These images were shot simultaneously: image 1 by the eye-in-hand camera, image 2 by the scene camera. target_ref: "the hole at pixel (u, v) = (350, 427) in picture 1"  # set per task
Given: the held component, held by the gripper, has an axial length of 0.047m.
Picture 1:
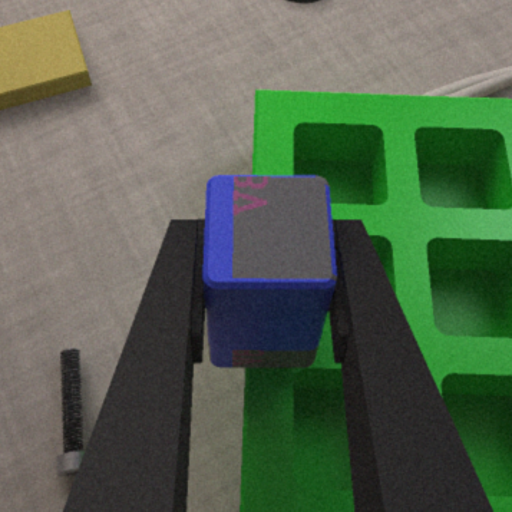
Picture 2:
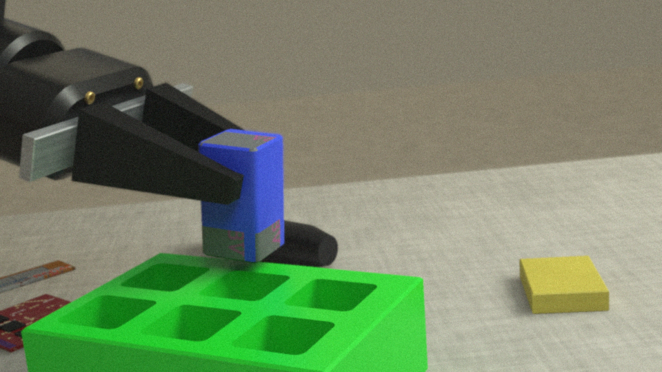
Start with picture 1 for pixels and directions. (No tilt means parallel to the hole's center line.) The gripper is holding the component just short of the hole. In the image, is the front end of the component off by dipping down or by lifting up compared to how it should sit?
down
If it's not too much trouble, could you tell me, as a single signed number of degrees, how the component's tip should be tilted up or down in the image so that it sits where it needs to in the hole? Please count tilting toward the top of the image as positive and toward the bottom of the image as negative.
+5°
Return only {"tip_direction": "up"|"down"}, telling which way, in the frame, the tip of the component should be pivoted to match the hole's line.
{"tip_direction": "up"}
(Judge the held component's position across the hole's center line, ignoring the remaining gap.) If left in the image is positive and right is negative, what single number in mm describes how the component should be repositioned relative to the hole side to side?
-21.5 mm
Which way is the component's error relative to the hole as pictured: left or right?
Left
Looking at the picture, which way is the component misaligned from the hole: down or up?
Up
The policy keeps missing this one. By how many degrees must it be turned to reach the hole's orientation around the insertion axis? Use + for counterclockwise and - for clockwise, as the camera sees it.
-2°
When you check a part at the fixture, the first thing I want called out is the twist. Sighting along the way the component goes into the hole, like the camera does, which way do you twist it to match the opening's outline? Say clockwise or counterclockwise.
clockwise
